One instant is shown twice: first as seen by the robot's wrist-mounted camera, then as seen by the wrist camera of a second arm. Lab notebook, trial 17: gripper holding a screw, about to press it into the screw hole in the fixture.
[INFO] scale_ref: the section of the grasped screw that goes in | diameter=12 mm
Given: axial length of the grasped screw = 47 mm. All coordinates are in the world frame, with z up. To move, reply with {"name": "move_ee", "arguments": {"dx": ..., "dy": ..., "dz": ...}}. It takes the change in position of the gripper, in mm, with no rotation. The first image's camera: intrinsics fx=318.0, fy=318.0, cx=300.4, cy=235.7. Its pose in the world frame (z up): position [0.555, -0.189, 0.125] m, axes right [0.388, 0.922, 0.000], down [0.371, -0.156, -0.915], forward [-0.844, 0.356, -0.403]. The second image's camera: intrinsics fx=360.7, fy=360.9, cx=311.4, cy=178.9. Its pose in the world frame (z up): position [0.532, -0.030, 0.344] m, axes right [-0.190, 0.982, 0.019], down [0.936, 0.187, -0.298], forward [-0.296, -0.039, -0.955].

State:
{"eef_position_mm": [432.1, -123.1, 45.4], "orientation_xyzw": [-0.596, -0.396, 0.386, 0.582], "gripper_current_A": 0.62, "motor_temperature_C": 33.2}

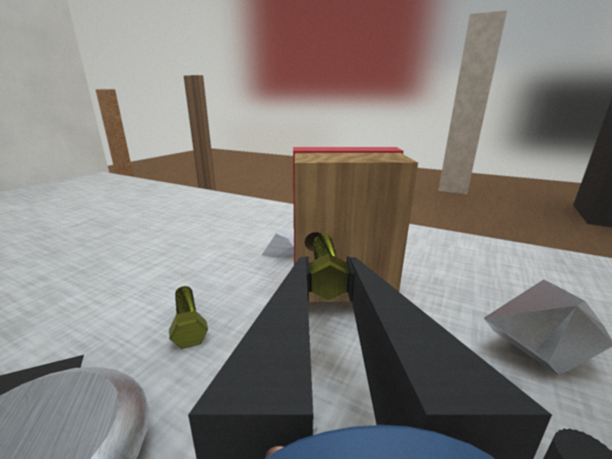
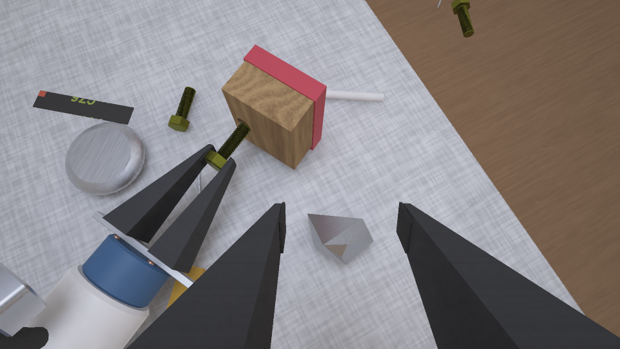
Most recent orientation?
[-0.596, -0.396, 0.386, 0.582]
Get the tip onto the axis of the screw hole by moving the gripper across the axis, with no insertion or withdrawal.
{"name": "move_ee", "arguments": {"dx": -1.7, "dy": -4.0, "dz": -0.3}}
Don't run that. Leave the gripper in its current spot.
{"name": "move_ee", "arguments": {"dx": 0.0, "dy": 0.0, "dz": 0.0}}
